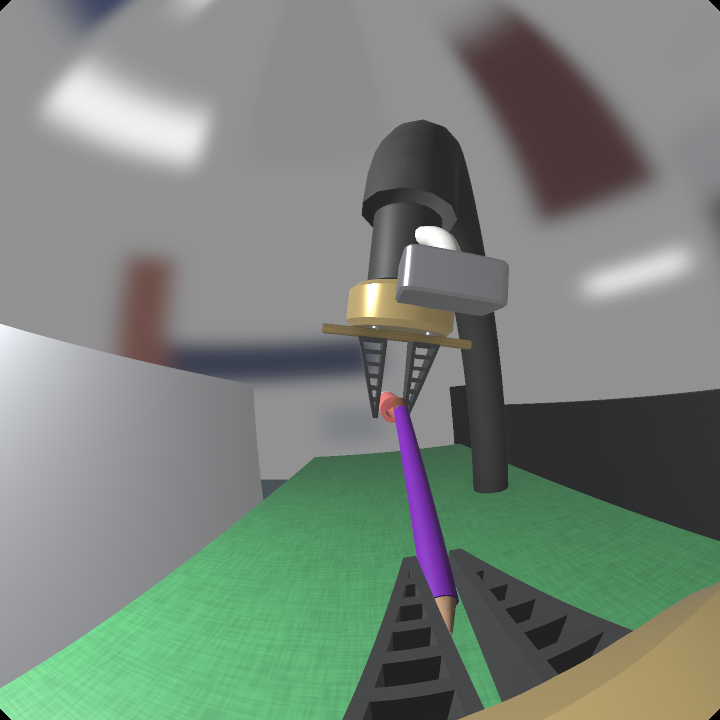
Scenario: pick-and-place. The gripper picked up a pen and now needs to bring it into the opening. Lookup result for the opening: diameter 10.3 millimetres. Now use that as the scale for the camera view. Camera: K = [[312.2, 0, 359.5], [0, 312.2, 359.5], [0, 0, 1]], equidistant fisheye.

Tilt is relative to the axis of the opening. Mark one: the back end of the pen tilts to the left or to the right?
left

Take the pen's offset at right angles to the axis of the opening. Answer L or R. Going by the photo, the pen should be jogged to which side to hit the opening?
L

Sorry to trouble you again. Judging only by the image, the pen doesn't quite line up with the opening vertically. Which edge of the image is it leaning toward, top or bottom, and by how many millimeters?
Top, 5.1 mm

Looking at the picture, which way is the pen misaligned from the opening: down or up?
Up

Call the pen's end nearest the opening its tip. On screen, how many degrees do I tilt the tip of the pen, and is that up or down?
14°, down

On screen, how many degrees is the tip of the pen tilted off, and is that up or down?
14°, up

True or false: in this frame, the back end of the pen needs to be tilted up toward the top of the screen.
True
